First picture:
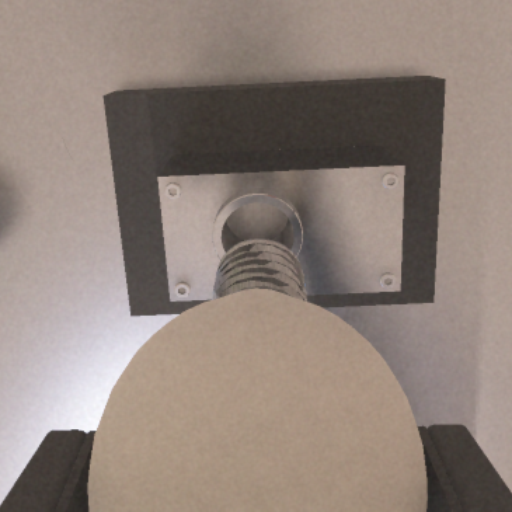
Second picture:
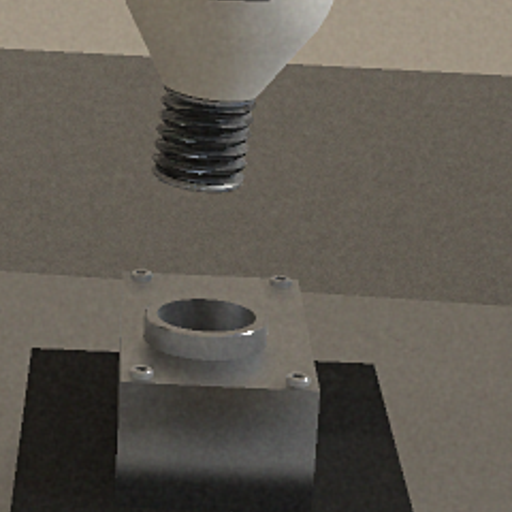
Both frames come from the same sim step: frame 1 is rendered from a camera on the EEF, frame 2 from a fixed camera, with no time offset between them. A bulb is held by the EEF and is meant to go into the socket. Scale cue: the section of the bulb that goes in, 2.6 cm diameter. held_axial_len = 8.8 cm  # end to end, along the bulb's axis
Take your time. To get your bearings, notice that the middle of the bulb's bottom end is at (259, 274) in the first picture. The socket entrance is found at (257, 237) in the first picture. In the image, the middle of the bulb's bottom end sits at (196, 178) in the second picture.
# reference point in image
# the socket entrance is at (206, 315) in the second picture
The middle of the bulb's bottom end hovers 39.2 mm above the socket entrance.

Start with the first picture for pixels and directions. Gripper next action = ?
Tilt the bulb's tail end 5° toward the camera, pivoting on its leading end. Move the bulb 5 mm away from the camera. Then slide it straight in.
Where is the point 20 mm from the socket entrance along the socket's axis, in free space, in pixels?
(258, 260)
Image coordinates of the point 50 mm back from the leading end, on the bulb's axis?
(257, 414)
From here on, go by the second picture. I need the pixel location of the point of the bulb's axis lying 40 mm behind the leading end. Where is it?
(218, 36)
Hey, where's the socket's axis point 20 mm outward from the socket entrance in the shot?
(210, 246)
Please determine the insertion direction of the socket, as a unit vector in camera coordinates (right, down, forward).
[-0.01, 0.95, 0.31]
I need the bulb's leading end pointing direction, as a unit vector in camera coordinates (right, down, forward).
[-0.10, 0.94, 0.34]
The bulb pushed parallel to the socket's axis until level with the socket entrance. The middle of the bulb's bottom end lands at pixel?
(189, 313)
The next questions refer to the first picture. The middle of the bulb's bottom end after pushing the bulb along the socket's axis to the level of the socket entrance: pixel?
(257, 225)
